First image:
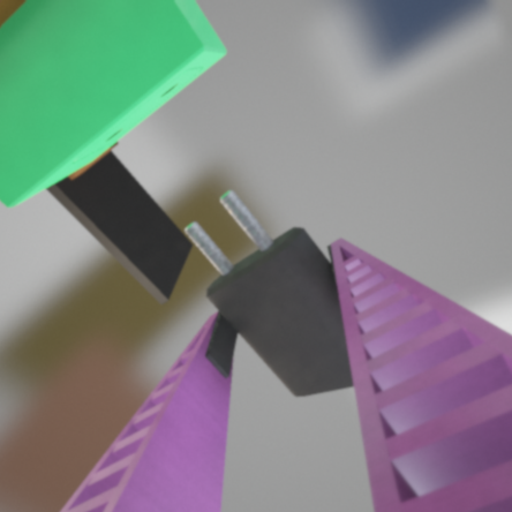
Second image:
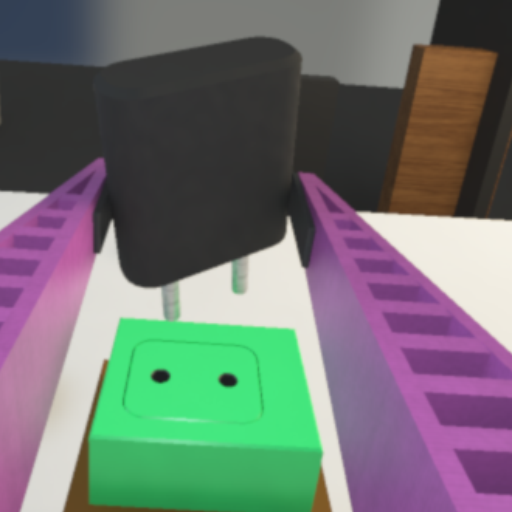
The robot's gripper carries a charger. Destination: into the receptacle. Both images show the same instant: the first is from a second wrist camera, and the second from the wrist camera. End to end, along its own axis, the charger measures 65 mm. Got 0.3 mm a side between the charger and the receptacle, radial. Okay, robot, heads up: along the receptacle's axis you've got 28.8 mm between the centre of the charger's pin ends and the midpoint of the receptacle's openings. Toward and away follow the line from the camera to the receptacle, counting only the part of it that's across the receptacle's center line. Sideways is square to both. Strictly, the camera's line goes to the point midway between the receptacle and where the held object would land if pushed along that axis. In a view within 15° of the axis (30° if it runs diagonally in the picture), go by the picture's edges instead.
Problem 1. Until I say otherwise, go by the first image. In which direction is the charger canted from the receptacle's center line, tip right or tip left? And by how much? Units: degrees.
1.0° left
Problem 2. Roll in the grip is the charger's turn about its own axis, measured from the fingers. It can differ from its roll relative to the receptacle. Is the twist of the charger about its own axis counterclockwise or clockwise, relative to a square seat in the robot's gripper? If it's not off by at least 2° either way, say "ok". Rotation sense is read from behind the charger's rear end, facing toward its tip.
counterclockwise
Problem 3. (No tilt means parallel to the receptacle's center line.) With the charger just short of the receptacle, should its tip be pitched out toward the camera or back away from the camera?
Out toward the camera
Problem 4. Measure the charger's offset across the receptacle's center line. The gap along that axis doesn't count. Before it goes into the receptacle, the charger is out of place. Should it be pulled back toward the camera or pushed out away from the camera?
Pushed out
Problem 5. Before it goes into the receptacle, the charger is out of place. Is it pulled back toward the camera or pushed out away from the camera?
Pulled back
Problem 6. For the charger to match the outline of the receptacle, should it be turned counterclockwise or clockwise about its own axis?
clockwise
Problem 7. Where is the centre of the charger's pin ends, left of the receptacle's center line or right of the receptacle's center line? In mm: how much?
2.7 mm left
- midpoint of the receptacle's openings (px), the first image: (141, 113)
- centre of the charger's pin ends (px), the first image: (206, 210)
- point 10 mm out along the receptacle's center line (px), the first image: (167, 146)
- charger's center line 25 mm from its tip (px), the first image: (262, 278)
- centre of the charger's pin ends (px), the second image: (206, 302)
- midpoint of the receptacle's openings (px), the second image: (194, 377)
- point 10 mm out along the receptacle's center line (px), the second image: (196, 349)
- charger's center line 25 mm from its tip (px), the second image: (205, 226)
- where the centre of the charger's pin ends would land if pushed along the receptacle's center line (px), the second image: (198, 390)
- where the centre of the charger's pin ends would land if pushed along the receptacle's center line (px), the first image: (132, 118)
